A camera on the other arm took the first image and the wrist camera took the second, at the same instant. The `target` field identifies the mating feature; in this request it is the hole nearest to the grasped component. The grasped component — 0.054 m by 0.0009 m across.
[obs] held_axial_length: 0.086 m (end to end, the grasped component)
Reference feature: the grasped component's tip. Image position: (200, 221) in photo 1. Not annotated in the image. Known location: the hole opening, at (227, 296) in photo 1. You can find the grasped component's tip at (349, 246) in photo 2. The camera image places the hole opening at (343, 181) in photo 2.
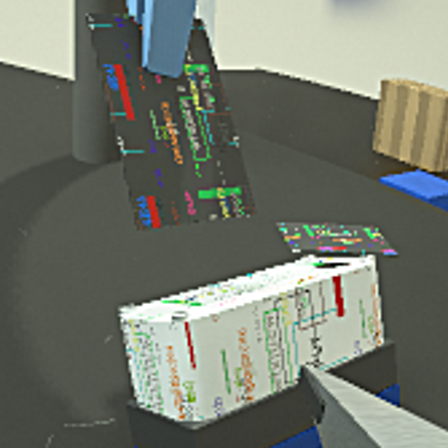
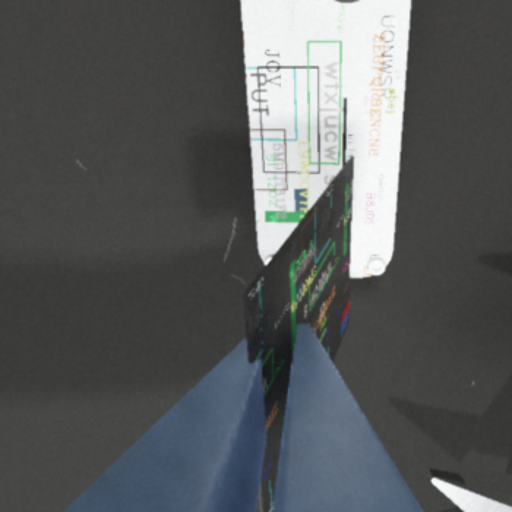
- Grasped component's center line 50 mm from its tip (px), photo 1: (169, 96)
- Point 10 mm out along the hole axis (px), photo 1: (223, 271)
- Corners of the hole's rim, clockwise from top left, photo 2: (343, 100), (347, 100), (344, 252), (340, 251)
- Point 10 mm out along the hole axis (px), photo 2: (342, 192)
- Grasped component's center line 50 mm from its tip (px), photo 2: (307, 328)
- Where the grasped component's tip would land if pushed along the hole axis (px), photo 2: (352, 207)
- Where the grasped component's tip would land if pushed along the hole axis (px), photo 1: (214, 302)
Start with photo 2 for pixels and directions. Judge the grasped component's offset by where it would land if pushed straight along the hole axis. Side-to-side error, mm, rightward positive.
4 mm
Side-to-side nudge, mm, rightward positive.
-4 mm
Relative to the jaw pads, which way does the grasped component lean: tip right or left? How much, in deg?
Right, 14 deg
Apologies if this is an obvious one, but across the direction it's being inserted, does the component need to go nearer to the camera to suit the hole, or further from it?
nearer
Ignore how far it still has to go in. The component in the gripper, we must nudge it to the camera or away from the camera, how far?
To the camera, 9 mm.
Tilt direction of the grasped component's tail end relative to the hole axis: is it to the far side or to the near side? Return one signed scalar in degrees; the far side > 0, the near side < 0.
-3
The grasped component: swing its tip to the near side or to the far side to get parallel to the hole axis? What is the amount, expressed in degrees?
Near side, 3 deg
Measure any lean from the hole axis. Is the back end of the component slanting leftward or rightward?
It slants leftward.
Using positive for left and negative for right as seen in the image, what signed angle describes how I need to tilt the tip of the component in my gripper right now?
10°
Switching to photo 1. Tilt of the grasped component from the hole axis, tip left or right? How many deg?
Right, 3 deg
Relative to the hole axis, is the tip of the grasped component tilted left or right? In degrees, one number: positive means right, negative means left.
3
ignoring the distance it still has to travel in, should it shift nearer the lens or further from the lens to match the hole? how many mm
further from the lens, 8 mm
